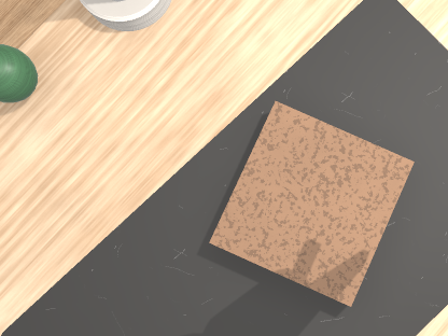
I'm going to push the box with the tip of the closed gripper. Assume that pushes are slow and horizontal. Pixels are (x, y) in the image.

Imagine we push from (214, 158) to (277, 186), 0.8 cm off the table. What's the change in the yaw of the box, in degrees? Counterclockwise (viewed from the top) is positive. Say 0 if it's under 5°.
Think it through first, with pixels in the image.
In the image, it goes mostly right.
The center of mass is at (312, 203).
The push's line passes through the center of mass.
Pushing right, through the center of mass, slides it with almost no turn.
Answer: 0
